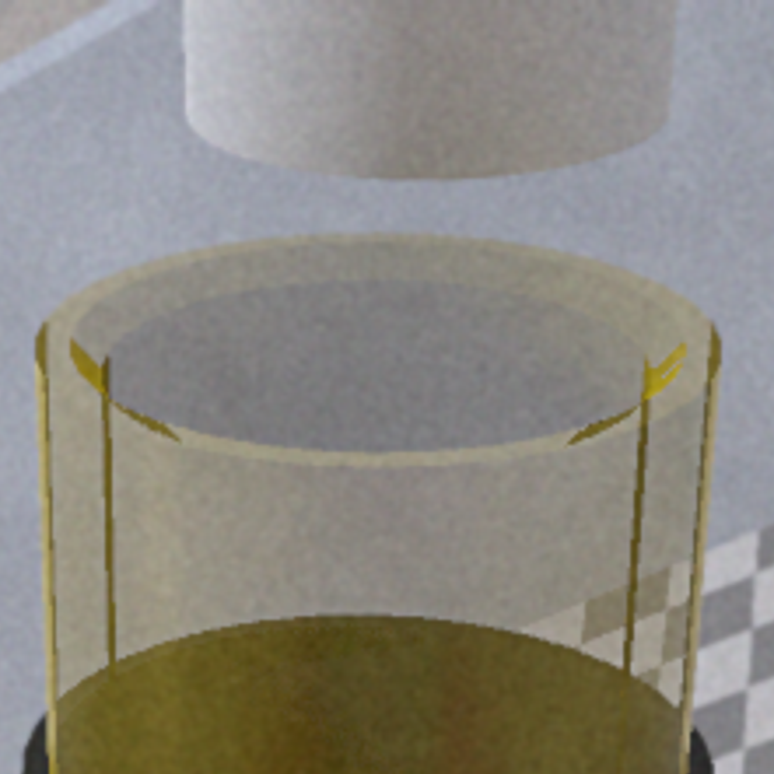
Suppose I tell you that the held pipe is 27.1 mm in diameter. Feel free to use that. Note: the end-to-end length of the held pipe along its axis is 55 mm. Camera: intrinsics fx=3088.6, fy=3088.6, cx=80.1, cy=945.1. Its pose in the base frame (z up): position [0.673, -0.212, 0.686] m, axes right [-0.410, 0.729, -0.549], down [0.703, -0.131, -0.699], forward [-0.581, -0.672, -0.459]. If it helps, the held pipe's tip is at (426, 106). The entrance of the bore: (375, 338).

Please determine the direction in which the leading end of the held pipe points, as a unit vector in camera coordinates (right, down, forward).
[0.04, 0.85, 0.52]
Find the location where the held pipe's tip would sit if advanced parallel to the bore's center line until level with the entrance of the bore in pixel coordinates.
(423, 205)
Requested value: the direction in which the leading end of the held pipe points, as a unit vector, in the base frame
[0.29, -0.43, -0.85]
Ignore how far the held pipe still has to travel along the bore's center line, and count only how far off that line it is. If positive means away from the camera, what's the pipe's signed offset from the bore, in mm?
+22.4 mm
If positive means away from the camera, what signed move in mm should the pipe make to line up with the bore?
-22.4 mm
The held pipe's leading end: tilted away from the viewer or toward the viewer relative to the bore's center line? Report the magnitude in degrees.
away, 0.7°
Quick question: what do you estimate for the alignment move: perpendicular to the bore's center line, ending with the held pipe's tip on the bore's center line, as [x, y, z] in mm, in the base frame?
[20.8, 7.9, 3.3]
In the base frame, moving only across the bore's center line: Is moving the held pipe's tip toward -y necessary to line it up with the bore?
no
